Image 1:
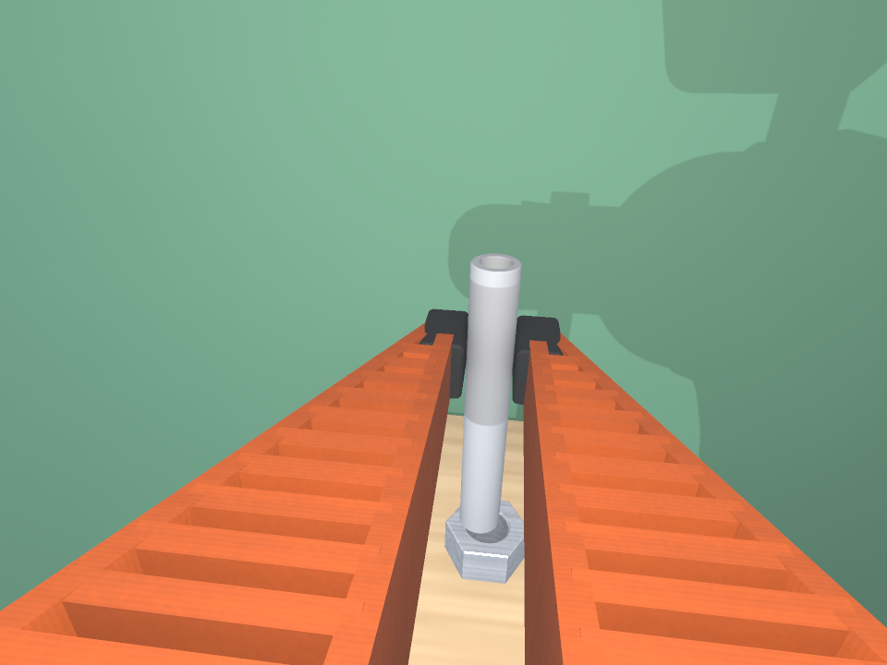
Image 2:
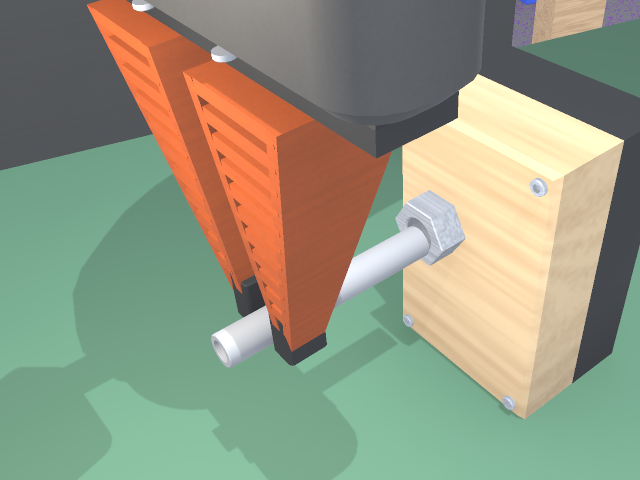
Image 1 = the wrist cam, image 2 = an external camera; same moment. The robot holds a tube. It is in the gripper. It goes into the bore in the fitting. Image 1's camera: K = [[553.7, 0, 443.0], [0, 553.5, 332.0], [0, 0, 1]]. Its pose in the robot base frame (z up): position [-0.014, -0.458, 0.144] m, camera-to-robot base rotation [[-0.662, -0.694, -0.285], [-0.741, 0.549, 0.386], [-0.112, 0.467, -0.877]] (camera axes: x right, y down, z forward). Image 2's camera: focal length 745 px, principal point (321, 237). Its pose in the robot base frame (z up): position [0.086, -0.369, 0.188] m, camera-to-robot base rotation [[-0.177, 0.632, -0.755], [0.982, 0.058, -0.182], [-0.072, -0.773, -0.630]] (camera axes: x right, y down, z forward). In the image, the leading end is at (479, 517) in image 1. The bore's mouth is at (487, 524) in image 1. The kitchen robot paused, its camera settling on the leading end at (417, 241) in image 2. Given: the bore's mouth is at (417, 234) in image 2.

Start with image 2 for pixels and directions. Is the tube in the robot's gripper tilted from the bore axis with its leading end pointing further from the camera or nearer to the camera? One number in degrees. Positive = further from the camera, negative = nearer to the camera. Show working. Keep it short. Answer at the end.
If it were straight, the tube would be seen about 59° from end-on
It's seen about 58° from end-on
Its rear end leans 59 - 58 = 1° nearer to the camera, so its leading end points further from the camera
=> 1
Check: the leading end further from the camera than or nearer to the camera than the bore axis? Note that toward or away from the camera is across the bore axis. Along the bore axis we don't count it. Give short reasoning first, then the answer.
Image 2: leading end at (417, 241), bore at (417, 234)
Image 1: leading end at (479, 517), bore at (487, 524)
Let g be the gap along the axis, d the offset away from image 2's camera, and s the offset downward in image 2
s ≈ 1.8 mm
In image 2 it looks 1.1 mm out along the axis: 0.85 g + 0.53 d = 1.1
In image 1 it looks -2.3 mm across the axis (right is positive): 0.65 d - 0.76 s = -2.3
Solving: g = 2.2 mm, d = -1.4 mm
=> Nearer
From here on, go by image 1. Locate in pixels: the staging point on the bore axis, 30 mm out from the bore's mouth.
(495, 435)
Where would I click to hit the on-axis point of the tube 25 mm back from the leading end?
(484, 444)
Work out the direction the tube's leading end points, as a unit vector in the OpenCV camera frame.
[-0.02, 0.87, 0.48]
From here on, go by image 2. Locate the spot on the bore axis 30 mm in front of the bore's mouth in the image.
(343, 276)
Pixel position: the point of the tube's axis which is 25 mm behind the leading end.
(355, 275)
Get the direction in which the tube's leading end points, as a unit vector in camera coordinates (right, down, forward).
[0.80, -0.41, 0.44]
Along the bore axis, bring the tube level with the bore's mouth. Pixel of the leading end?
(422, 238)
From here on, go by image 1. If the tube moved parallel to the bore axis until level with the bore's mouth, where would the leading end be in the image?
(478, 523)
